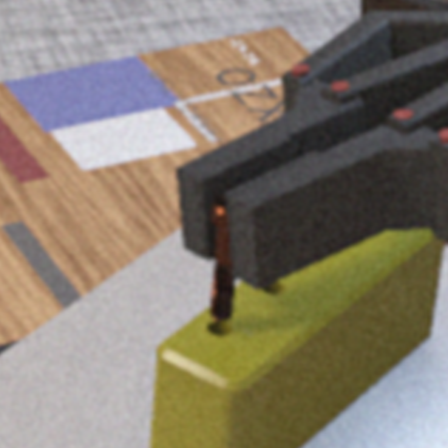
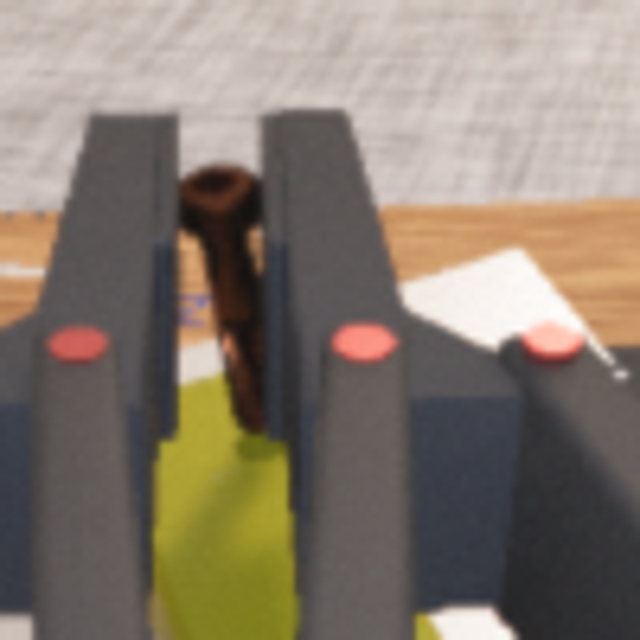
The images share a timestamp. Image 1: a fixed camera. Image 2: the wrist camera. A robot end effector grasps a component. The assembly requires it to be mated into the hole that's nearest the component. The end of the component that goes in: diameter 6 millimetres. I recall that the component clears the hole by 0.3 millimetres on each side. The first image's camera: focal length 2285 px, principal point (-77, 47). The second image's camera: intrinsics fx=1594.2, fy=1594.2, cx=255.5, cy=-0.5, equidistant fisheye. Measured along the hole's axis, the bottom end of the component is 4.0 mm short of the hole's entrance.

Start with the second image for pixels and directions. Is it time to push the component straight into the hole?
Yes. It's lined up and straight, so slide it straight in.
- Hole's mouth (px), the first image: (219, 328)
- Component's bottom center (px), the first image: (220, 315)
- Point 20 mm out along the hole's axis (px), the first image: (225, 262)
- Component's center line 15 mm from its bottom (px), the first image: (225, 265)
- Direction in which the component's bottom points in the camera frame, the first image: [-0.01, 0.87, 0.50]
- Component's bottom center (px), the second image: (257, 419)
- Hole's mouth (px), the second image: (261, 443)
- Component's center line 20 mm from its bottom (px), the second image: (233, 283)
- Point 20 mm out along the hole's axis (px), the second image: (237, 311)
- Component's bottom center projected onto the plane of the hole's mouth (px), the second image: (262, 444)
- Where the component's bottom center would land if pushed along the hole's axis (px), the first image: (219, 328)
